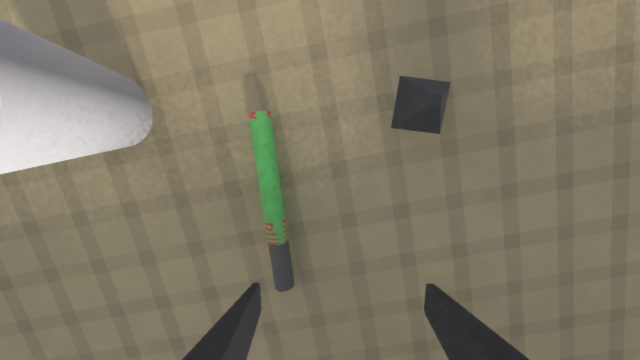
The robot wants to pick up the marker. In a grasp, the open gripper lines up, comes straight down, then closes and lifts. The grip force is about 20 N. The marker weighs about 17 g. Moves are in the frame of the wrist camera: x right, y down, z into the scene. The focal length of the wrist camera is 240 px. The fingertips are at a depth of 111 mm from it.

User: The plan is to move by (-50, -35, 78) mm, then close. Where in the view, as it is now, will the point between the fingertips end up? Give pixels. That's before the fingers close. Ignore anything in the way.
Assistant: (270, 204)

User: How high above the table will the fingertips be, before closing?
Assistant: 6 mm

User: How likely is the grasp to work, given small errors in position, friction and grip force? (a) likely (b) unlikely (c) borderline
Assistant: a

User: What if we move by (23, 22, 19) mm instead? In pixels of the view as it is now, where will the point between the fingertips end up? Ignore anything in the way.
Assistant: (382, 320)

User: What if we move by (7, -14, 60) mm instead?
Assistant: (344, 236)

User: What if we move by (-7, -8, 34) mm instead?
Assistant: (326, 255)

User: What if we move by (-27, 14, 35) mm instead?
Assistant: (293, 292)
